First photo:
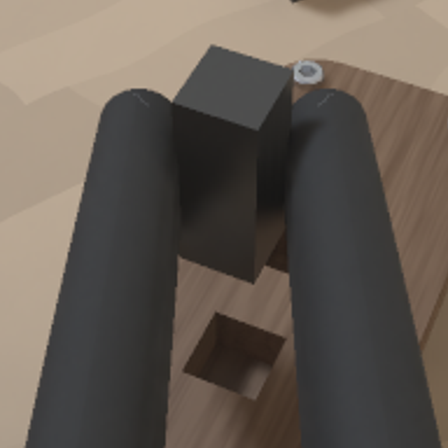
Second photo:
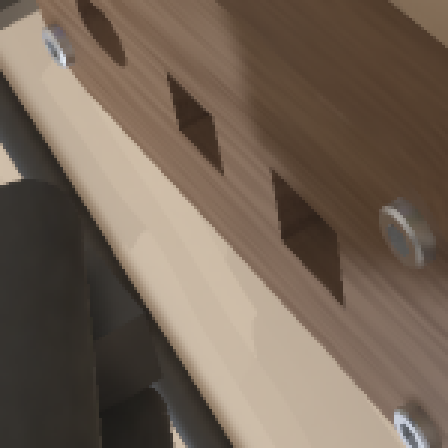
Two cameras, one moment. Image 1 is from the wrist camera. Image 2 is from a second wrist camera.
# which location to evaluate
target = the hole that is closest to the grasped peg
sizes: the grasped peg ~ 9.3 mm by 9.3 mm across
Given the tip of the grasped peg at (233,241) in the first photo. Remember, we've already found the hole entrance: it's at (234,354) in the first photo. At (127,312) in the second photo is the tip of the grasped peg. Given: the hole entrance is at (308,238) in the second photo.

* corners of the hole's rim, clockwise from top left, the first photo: (215,311), (287,338), (255,400), (181,371)
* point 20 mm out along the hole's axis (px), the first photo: (235,258)
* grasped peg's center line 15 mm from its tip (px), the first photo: (233,155)
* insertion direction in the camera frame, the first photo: [0.00, 0.72, 0.70]
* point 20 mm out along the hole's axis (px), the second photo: (110,354)
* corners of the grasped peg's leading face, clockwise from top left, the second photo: (90,245), (144,312), (163,378), (111,312)
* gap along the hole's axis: 16.0 mm
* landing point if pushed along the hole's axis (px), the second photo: (279,223)
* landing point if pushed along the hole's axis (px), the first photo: (233,318)
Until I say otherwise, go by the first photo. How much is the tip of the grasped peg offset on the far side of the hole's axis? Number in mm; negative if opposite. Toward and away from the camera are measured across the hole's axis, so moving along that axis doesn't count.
5.5
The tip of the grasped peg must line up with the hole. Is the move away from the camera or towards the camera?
towards
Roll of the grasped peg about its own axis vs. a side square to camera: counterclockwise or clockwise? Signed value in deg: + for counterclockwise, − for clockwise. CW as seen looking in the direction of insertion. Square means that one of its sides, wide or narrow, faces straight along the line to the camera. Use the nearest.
-24
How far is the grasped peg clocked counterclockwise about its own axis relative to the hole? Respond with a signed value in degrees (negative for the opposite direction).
0
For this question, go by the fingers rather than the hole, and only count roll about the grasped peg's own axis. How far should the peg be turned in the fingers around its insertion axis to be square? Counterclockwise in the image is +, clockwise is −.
24°
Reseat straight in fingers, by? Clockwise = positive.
-24°
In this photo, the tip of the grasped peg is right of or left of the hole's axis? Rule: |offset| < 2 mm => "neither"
neither
